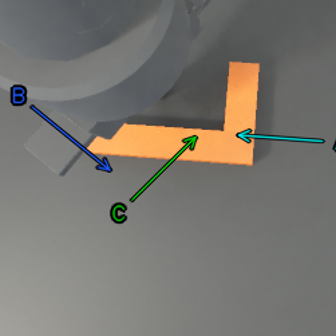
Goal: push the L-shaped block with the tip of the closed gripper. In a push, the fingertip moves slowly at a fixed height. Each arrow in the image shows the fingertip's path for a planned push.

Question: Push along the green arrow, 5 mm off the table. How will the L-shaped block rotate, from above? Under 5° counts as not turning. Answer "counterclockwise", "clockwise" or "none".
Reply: none
